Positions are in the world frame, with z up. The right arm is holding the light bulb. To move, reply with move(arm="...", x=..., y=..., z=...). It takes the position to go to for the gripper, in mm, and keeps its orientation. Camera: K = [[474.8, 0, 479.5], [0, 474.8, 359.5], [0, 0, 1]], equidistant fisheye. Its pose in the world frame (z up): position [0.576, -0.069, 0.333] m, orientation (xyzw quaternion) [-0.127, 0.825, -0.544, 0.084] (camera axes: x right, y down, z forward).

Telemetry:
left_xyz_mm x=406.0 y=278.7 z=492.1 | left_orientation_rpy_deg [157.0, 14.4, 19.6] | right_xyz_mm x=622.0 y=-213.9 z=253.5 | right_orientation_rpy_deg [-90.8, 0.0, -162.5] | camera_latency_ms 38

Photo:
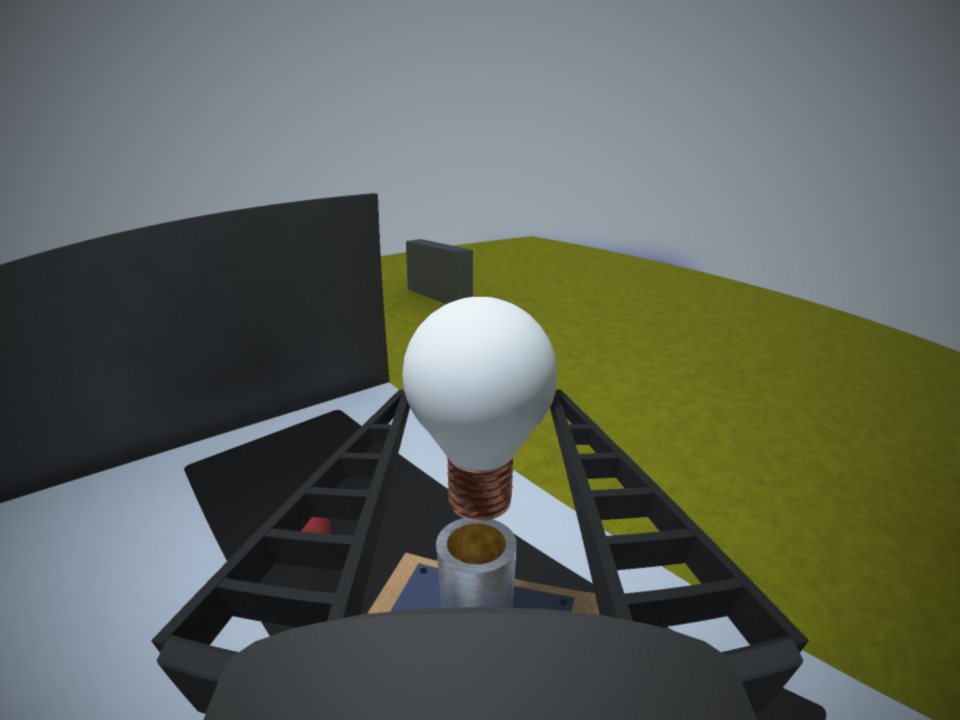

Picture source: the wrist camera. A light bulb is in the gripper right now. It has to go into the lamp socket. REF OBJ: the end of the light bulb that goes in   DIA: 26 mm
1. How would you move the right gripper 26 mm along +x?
move(arm="right", x=648.0, y=-213.9, z=253.5)
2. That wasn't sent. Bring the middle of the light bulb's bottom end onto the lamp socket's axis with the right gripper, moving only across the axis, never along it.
move(arm="right", x=624.4, y=-216.0, z=253.5)
